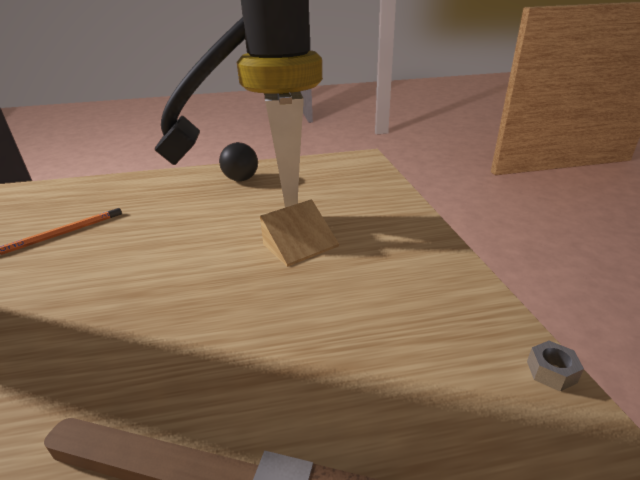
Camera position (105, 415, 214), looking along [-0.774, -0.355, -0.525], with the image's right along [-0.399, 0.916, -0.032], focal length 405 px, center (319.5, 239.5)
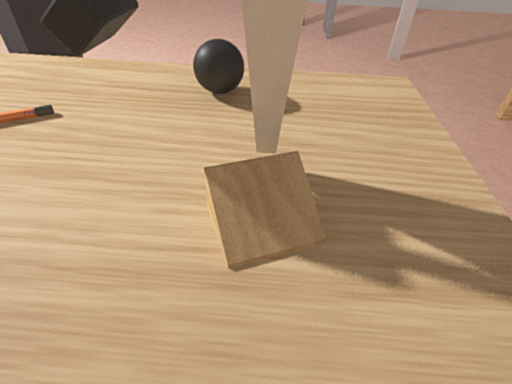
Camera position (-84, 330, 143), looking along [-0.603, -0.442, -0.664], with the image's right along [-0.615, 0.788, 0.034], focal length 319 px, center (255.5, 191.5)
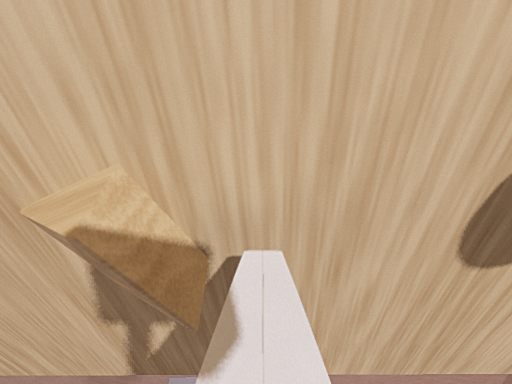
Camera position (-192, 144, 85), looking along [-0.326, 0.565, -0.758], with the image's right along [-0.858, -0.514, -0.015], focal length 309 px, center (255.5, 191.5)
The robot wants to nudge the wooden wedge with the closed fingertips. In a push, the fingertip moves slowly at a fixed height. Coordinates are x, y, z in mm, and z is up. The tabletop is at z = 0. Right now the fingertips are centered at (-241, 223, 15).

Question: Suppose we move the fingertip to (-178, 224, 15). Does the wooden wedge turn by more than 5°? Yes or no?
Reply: Yes
